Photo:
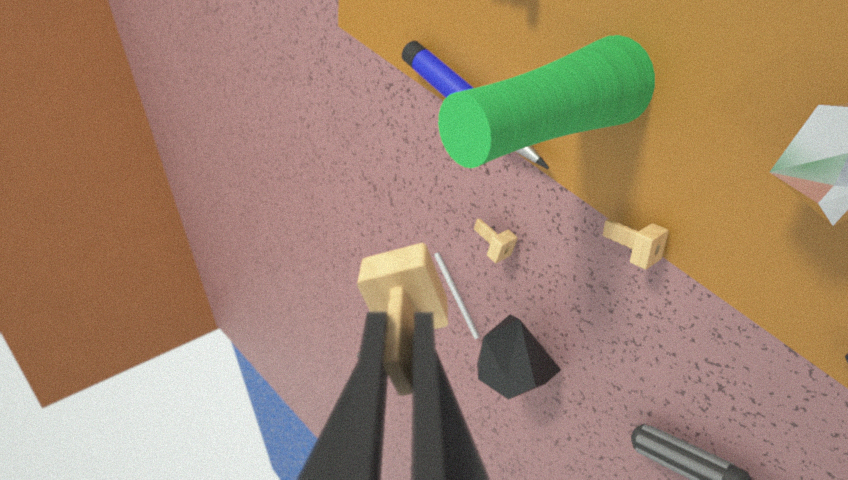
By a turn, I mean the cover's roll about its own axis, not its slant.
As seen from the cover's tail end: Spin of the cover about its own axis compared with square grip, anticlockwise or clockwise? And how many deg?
19° anticlockwise
